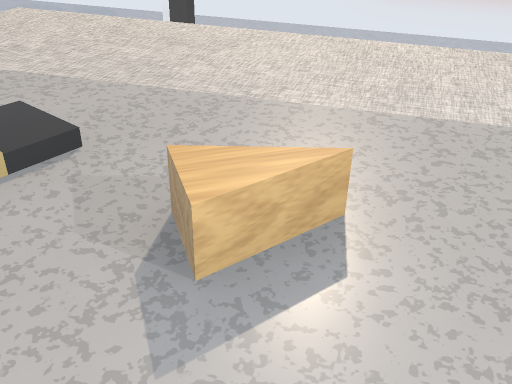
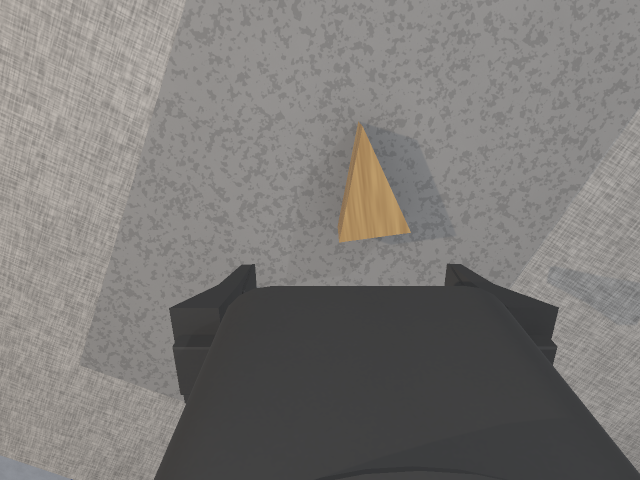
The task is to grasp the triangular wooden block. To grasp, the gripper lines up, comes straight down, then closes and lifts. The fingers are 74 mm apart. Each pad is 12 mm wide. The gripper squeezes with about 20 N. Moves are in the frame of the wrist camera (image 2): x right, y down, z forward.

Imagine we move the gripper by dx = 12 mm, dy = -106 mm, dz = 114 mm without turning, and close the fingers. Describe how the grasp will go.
The fingers miss it, and close on air.
